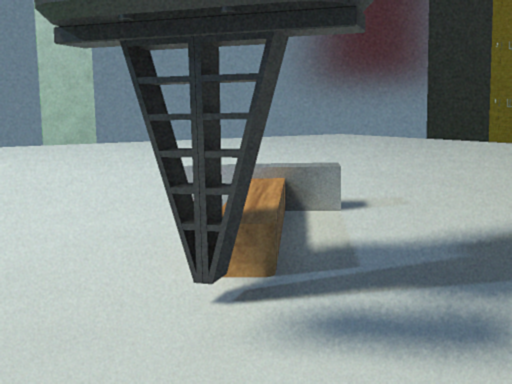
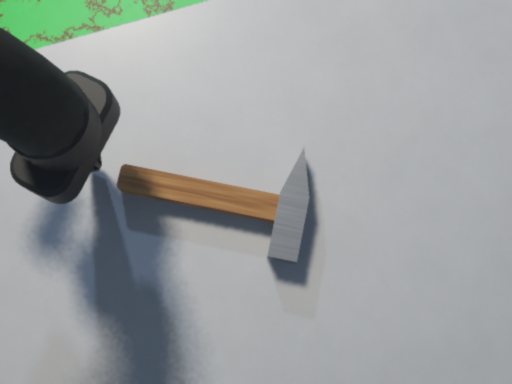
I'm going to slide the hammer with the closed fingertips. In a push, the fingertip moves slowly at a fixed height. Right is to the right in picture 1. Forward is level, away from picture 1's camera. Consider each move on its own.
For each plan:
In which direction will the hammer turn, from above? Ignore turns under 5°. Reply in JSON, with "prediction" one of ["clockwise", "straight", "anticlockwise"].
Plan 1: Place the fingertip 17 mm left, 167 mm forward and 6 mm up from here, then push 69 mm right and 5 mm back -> {"prediction": "anticlockwise"}
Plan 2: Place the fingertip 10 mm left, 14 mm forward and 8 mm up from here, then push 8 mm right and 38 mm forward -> {"prediction": "straight"}
